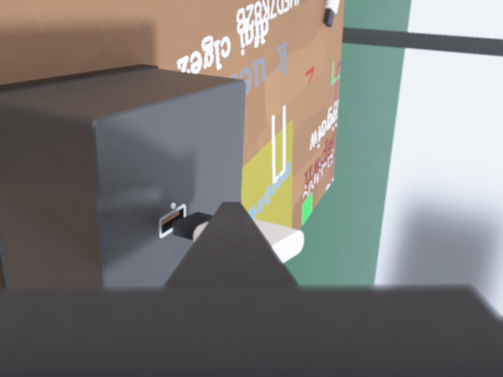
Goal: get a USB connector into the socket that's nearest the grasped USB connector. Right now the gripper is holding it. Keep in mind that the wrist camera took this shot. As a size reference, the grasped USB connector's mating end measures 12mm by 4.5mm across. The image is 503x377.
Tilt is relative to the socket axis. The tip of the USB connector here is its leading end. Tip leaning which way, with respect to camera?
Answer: Away from the camera.
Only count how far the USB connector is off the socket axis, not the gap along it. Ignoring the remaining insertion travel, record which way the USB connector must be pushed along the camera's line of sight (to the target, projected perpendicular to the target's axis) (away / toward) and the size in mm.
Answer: Toward, 3 mm
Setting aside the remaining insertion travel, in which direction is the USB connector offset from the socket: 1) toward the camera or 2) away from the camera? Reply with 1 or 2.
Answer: 2
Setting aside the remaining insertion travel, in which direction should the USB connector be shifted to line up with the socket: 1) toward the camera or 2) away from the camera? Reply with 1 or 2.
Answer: 1
